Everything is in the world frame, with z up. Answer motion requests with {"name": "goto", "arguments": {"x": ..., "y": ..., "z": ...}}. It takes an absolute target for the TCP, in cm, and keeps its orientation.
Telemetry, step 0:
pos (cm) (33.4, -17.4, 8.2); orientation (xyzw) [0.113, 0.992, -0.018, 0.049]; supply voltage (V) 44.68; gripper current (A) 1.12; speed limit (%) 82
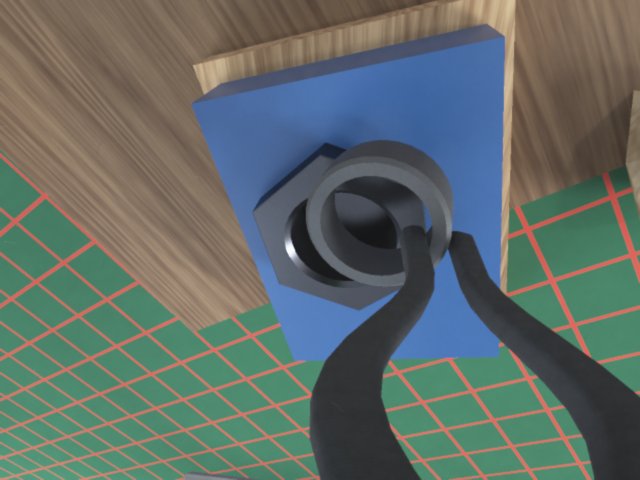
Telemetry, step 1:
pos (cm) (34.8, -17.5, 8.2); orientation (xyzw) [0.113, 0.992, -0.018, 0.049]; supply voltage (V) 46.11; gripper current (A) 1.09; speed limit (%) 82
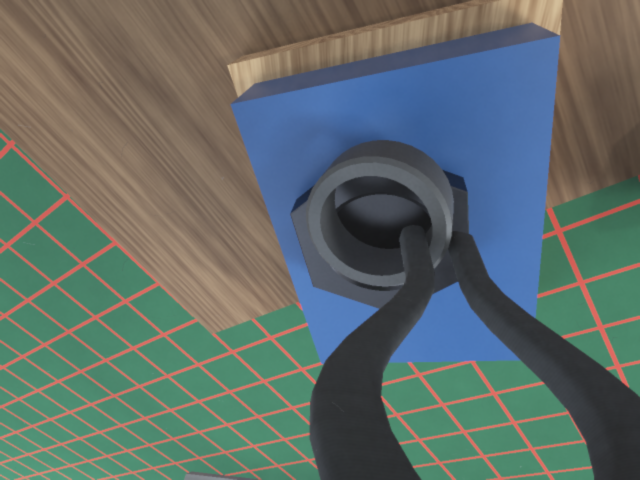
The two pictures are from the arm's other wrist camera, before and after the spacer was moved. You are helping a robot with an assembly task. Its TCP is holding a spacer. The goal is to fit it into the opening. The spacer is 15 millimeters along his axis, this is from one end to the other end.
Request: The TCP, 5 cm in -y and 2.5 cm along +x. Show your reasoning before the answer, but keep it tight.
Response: Now at (34.8, -17.5, 8.2)
Move by (2.5, -5.0, 0.0)
x: 34.8 + 2.5 = 37.3
y: -17.5 - 5.0 = -22.5
z: 8.2 + 0.0 = 8.2
=> {"name": "goto", "arguments": {"x": 37.3, "y": -22.5, "z": 8.2}}
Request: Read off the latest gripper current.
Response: 1.09 A
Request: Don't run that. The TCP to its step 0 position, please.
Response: {"name": "goto", "arguments": {"x": 33.4, "y": -17.4, "z": 8.2}}
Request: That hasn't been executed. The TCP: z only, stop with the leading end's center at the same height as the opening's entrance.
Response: {"name": "goto", "arguments": {"x": 34.8, "y": -17.5, "z": 6.6}}
